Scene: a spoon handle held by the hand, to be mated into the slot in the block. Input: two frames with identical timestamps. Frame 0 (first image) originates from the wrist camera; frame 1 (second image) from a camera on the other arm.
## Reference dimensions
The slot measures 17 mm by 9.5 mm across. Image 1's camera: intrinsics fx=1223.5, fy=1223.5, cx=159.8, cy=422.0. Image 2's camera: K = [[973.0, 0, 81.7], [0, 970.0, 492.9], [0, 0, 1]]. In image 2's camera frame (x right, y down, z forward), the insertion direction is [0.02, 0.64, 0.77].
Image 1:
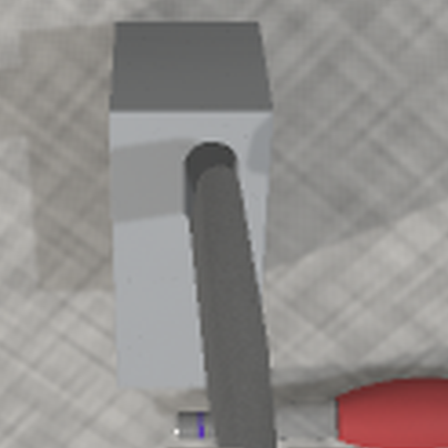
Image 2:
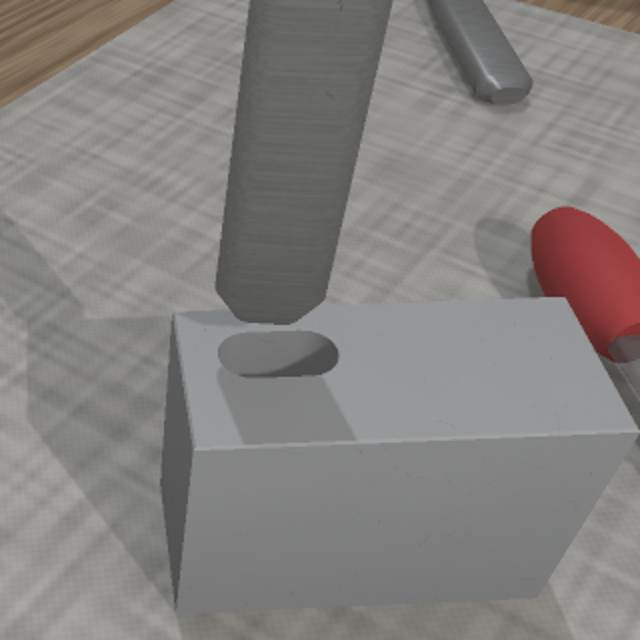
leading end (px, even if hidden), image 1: [212, 193]
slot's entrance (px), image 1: [210, 186]
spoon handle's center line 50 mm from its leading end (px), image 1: [238, 375]
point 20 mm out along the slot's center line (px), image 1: [214, 246]
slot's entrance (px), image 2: [278, 353]
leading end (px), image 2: [266, 314]
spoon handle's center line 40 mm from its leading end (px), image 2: [319, 6]
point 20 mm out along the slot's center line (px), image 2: [300, 234]
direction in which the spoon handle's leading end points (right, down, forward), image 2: [0.00, 0.66, 0.75]
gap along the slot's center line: 0.0072 m
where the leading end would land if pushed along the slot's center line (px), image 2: [259, 354]
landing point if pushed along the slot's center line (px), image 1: [211, 172]

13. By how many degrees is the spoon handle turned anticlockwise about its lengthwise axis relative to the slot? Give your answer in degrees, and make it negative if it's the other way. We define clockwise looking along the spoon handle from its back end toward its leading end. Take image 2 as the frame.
-9

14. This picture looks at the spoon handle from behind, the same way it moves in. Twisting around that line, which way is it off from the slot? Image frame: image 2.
Clockwise.

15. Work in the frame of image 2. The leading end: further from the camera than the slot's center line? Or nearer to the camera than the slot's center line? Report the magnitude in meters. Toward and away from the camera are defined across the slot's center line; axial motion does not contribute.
nearer, 0.0006 m

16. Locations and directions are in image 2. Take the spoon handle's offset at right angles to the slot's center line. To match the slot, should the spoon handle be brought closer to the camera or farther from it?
Farther

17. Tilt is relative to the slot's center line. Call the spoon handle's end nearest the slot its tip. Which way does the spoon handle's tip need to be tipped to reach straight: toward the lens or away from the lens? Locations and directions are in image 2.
Away from the lens, by 2°.

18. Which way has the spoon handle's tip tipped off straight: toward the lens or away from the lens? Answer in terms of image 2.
Toward the lens, by 2°.

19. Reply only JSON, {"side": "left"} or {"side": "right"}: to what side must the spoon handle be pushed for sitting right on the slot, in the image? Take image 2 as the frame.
{"side": "right"}

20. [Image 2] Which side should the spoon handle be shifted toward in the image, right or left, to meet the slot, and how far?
Right, 2.6 mm

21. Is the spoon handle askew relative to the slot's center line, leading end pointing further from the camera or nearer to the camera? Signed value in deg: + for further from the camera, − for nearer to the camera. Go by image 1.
-1
